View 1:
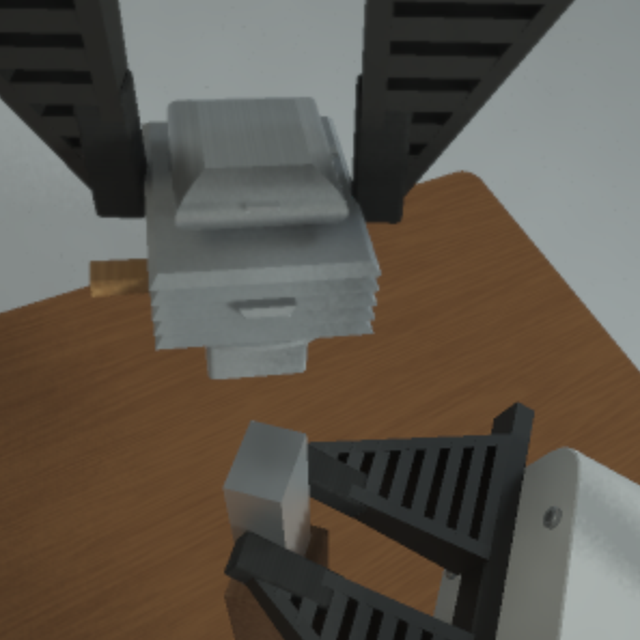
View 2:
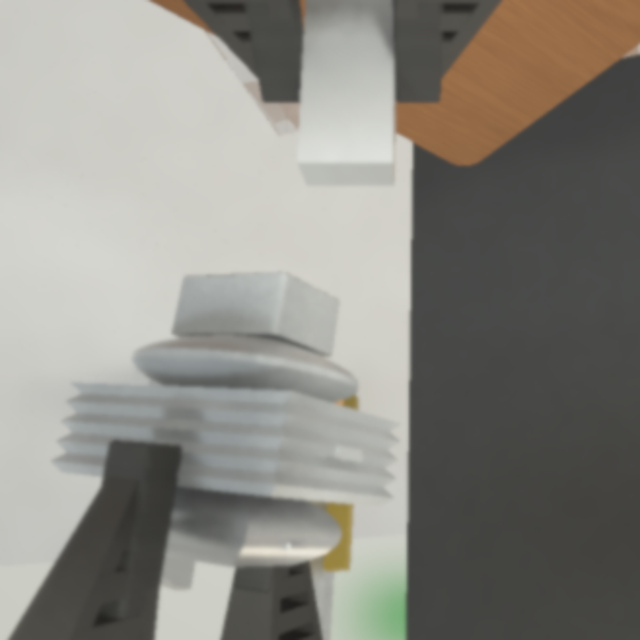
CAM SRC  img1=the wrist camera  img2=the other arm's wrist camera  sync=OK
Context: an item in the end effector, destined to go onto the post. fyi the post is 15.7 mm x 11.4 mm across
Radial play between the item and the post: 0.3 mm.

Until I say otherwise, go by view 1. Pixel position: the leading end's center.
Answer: (251, 333)
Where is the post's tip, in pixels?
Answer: (265, 460)
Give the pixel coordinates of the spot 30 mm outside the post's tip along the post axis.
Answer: (254, 362)
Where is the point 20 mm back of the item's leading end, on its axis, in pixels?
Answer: (251, 250)
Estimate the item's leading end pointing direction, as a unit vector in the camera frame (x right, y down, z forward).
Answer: [-0.07, 0.68, 0.73]
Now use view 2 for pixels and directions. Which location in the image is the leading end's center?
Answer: (262, 288)
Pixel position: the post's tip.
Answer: (348, 174)
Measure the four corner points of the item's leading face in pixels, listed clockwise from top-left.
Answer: (179, 275), (285, 270), (342, 300), (243, 302)
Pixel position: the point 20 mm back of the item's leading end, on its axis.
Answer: (241, 406)
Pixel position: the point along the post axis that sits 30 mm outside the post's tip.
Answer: (342, 350)
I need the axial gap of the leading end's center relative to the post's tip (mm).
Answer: 18.4
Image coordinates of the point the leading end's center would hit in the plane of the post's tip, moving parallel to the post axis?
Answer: (269, 187)
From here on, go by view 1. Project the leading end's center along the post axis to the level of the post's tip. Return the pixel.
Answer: (258, 392)
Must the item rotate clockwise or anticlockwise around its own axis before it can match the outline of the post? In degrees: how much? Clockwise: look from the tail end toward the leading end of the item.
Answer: 26° clockwise
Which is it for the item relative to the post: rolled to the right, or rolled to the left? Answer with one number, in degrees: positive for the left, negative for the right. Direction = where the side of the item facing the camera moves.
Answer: -26
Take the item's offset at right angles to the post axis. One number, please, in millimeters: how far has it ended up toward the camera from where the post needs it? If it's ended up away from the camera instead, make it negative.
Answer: -16.1 mm
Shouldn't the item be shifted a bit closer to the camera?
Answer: Yes
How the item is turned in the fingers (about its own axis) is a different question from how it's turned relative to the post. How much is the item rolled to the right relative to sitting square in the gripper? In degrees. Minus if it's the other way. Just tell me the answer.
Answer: 10
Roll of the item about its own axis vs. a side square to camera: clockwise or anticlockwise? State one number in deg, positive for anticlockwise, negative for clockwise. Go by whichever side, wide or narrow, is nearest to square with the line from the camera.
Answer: 6
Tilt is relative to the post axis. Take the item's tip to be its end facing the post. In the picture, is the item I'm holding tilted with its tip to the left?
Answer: Yes
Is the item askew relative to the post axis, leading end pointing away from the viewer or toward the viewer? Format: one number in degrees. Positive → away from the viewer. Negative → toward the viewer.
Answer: -4
